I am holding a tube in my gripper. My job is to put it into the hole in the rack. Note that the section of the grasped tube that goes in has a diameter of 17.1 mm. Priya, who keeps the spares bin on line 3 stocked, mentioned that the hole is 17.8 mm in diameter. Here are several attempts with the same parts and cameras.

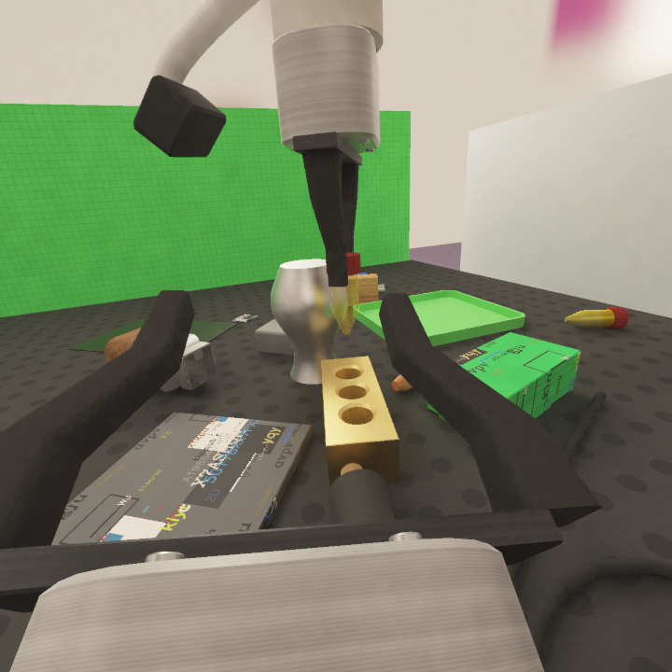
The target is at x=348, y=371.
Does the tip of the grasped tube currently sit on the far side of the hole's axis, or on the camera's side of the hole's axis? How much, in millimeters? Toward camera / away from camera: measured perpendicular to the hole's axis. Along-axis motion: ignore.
1.8 mm to the far side
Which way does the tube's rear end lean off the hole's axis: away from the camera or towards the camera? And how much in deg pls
1 degree away
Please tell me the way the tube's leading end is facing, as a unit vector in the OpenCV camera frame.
[0.06, 0.94, 0.35]

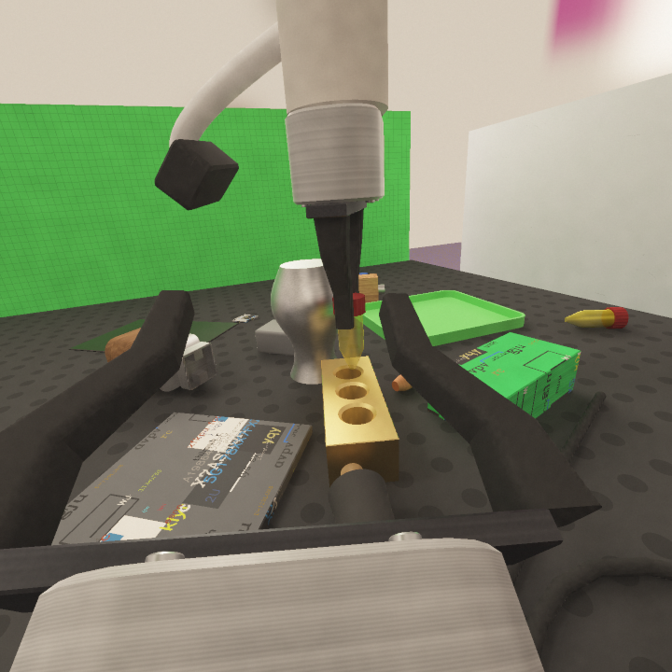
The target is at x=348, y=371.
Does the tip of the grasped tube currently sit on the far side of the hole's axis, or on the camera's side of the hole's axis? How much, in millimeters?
4.6 mm to the far side
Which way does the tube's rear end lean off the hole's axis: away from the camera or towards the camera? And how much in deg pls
2 degrees away
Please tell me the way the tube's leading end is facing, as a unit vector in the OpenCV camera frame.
[0.07, 0.94, 0.32]

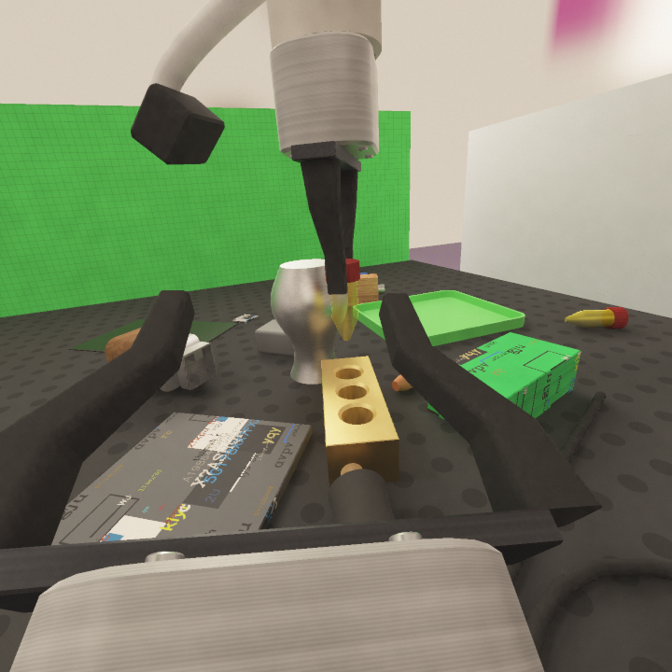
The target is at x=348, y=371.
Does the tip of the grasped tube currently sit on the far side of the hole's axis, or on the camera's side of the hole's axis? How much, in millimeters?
0.1 mm to the camera's side
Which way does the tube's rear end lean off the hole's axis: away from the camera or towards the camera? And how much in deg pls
0 degrees
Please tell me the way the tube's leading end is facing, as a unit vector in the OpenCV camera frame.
[0.07, 0.93, 0.36]

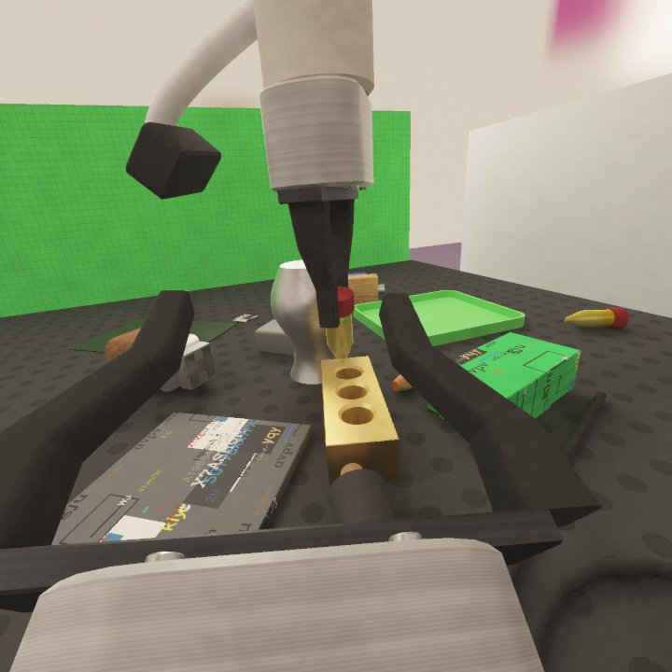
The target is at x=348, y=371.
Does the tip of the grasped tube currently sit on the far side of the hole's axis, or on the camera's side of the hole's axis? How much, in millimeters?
1.7 mm to the far side
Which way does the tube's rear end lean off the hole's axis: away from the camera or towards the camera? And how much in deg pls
13 degrees towards
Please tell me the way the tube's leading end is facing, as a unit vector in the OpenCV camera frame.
[0.08, 0.83, 0.56]

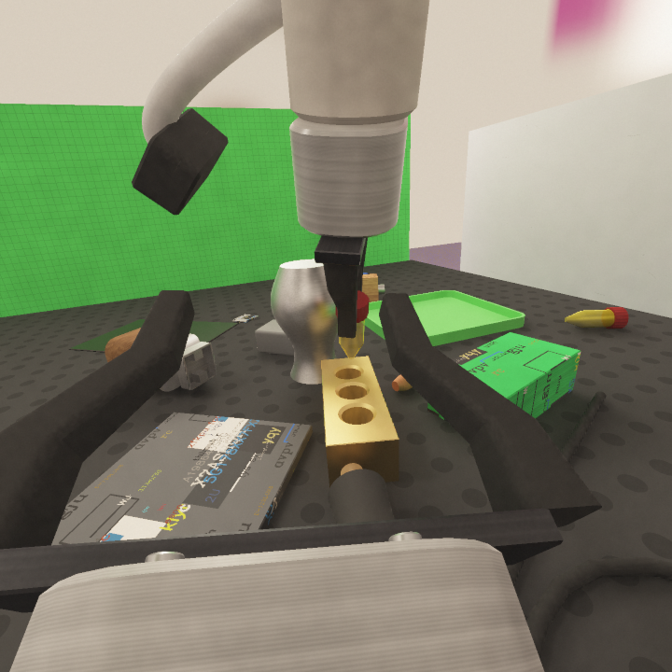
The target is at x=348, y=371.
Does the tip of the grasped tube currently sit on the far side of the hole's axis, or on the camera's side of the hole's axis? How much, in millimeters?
16.0 mm to the far side
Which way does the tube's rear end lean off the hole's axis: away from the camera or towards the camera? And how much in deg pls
20 degrees towards
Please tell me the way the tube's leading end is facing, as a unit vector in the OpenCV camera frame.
[0.02, 0.75, 0.66]

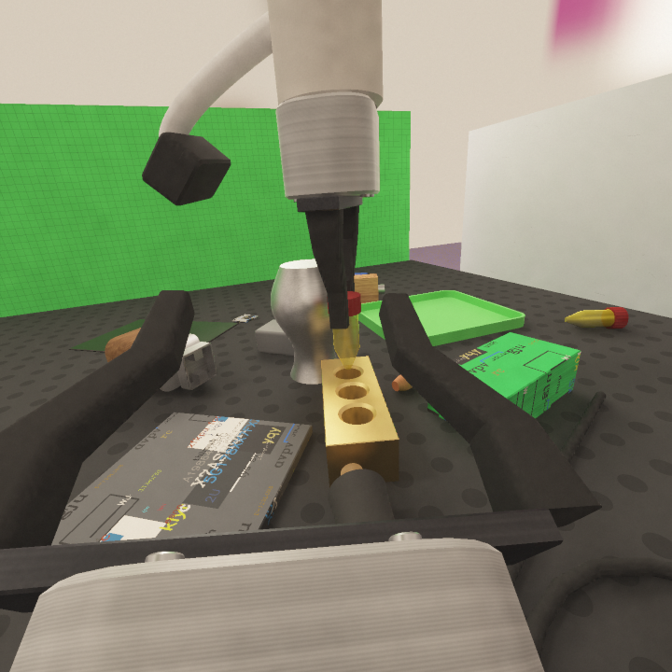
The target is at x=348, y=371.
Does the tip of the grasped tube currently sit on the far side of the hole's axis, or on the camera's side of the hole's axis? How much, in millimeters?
0.0 mm
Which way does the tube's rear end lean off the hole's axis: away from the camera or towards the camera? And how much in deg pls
0 degrees
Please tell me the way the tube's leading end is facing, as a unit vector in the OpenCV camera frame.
[0.07, 0.93, 0.36]

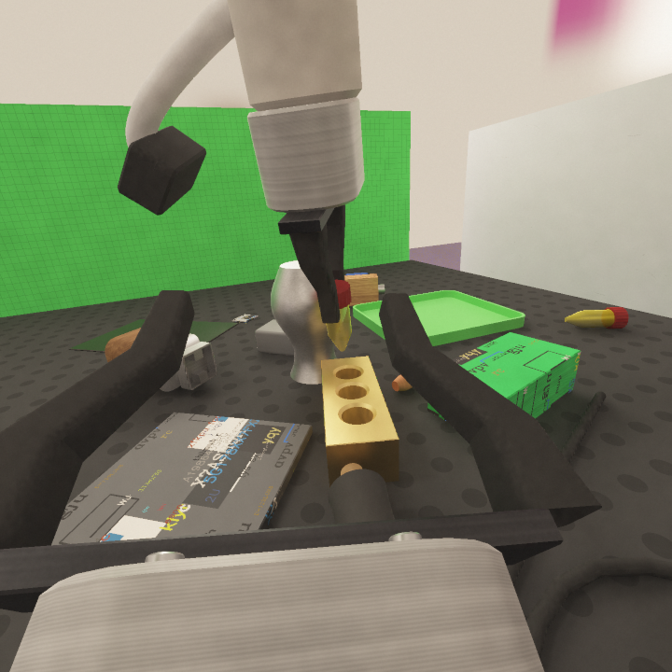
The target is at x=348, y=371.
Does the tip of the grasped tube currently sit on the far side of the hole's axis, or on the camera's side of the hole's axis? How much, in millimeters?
19.6 mm to the far side
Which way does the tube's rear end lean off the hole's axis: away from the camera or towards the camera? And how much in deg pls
13 degrees towards
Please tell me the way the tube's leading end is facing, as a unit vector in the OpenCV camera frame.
[0.12, 0.82, 0.57]

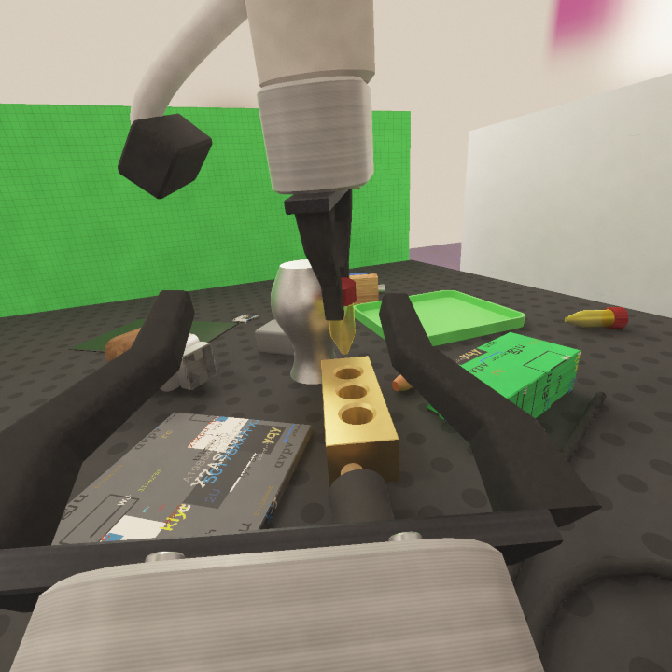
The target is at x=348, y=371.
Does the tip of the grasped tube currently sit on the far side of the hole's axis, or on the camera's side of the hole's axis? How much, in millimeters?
6.7 mm to the far side
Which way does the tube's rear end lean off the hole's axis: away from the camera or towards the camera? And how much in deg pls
9 degrees towards
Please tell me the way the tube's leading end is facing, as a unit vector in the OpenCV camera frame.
[0.09, 0.86, 0.50]
